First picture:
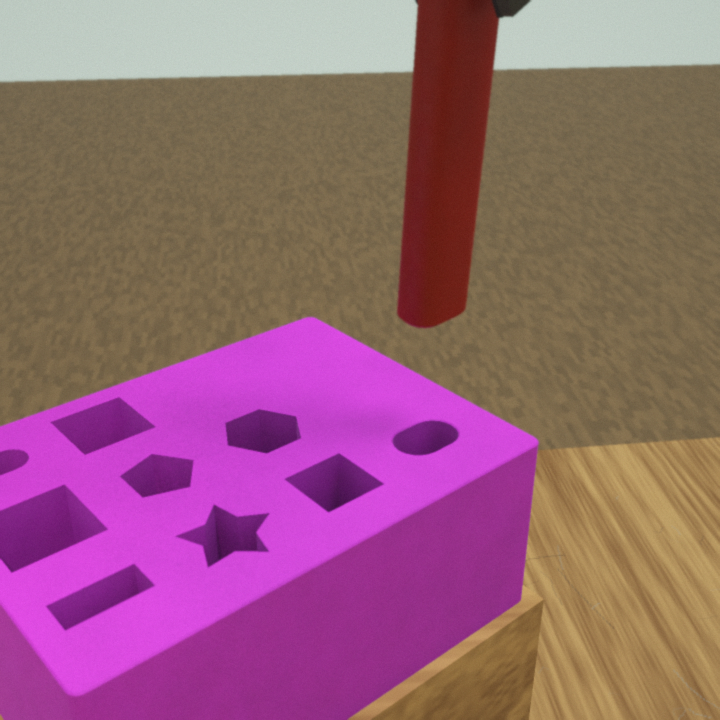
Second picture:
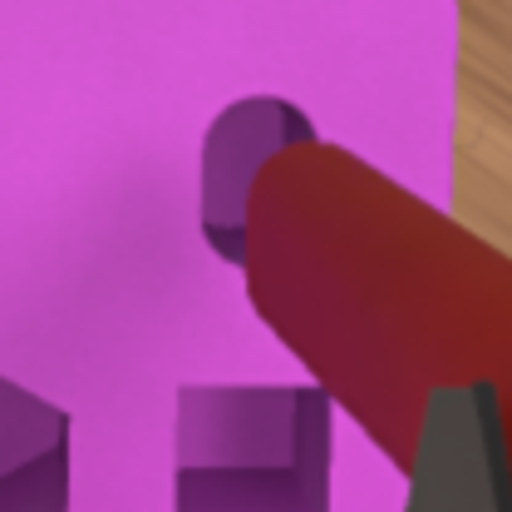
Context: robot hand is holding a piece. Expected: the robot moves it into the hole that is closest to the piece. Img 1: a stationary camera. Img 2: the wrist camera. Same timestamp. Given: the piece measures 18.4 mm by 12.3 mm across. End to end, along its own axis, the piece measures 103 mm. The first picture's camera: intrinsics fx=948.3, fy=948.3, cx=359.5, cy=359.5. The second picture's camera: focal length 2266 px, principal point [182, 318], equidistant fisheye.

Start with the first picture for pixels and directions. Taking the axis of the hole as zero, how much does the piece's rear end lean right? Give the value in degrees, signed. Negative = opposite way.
+2
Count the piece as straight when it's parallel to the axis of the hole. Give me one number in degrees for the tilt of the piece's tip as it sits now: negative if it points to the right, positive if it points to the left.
+2°
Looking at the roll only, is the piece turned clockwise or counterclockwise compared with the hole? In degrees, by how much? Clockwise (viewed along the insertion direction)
Counterclockwise, 1°
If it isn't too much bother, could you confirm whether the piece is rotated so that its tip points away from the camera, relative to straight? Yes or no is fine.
Yes
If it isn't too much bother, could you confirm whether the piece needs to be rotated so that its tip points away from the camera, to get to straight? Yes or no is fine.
No
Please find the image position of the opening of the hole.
[425, 436]
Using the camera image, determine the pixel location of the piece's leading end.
[431, 312]
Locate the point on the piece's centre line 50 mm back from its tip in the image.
[449, 111]
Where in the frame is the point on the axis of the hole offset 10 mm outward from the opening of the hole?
[427, 403]
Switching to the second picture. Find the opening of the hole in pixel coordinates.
[260, 184]
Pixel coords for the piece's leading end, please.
[308, 237]
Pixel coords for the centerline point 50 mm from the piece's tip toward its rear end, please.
[477, 384]
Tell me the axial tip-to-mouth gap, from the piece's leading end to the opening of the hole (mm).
35.6 mm
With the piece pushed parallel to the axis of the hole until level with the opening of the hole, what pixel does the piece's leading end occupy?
[261, 184]
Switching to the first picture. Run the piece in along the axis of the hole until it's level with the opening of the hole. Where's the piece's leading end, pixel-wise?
[425, 436]
